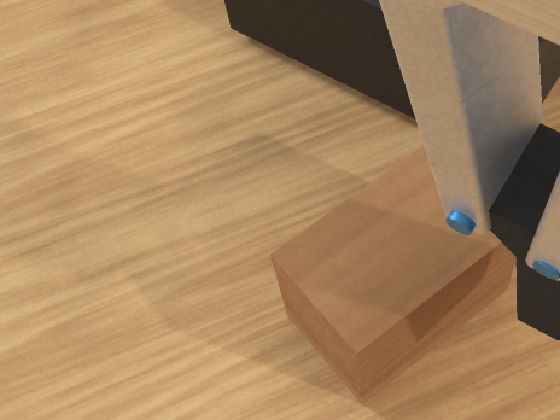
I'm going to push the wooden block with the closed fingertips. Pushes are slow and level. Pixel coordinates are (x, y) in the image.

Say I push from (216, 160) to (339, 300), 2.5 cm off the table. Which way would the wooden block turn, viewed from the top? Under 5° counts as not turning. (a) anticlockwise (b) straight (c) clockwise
a
